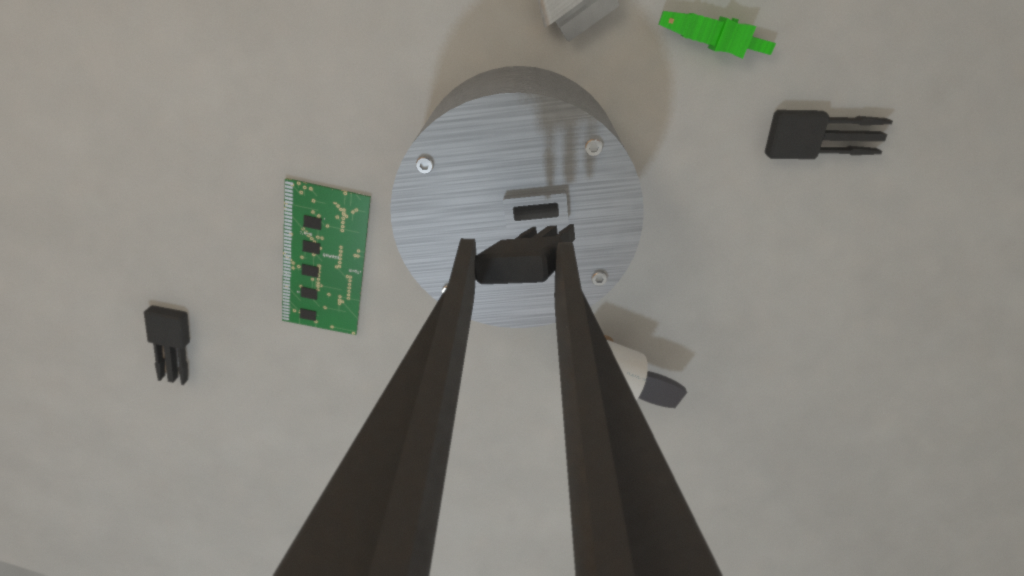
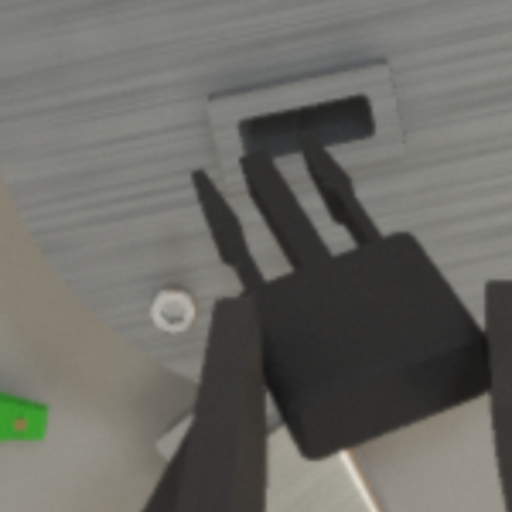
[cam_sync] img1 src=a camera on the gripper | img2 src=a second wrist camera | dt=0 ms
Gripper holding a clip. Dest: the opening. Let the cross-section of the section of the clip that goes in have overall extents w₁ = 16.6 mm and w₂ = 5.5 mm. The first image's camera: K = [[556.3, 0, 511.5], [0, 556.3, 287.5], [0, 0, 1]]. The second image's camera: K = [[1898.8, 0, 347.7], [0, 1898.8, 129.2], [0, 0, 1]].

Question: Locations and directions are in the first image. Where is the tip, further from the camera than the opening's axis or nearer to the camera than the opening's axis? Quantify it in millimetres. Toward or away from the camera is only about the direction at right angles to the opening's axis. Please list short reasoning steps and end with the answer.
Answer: The first image: tip at (553, 233), opening at (535, 211)
The second image: tip at (256, 170), opening at (307, 128)
Let g be the gap along the axis, d the offset away from the first image's camera, and s the offset to the right in the first image
s ≈ 5.7 mm
In the first image it looks 7.5 mm out along the axis: 0.38 g + 0.92 d - 0.03 s = 7.5
In the second image it looks 5.1 mm out along the axis: 0.26 g - 0.94 d + 0.22 s = 5.1
Solving: g = 18.0 mm, d = 0.9 mm
Answer: further, 0.9 mm
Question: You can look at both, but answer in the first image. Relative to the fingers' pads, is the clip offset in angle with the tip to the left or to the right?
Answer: right
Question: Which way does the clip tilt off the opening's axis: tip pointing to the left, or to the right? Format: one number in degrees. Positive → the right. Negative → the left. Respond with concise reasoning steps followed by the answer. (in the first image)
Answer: Tip at (553, 233)
30 mm back along its center line: (529, 252)
If it were straight, that would be at (557, 274)
The difference has a component of 26.5 px to the left
At about 3.37 px/mm, that's 26.5 / 3.37 = 7.9 mm
Its tail end leans asin(7.9 / 30) = 15° that way, so its tip points to the right
Answer: 15
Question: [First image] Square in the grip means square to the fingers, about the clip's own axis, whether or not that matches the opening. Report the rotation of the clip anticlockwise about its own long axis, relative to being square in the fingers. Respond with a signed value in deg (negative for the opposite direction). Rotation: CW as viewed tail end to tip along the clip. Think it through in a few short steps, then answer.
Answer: Across its tip, its midline runs from (552, 225) to (554, 240)
Square in the fingers, that would run from (553, 225) to (552, 240)
So it's rolled about 10° anticlockwise
Answer: 10
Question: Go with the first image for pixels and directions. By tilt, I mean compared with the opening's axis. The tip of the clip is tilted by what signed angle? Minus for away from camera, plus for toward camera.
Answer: -14°
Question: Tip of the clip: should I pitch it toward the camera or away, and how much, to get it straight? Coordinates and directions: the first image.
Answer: Toward, 14°
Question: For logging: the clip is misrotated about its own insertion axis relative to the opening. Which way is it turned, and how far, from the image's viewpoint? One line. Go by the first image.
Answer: counterclockwise 3 degrees
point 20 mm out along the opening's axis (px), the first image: (536, 234)
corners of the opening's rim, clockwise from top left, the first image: (512, 206), (558, 202), (559, 217), (514, 221)
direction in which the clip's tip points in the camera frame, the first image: [0.31, -0.28, 0.91]
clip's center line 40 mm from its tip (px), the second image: (364, 348)
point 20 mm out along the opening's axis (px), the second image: (305, 173)
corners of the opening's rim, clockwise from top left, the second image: (236, 120), (368, 92), (377, 136), (246, 164)
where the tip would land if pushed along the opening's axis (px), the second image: (261, 129)
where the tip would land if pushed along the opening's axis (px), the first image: (551, 213)
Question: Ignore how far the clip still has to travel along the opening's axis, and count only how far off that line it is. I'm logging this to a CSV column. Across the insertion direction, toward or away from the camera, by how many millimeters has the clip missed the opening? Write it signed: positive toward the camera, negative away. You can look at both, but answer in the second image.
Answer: -0.7
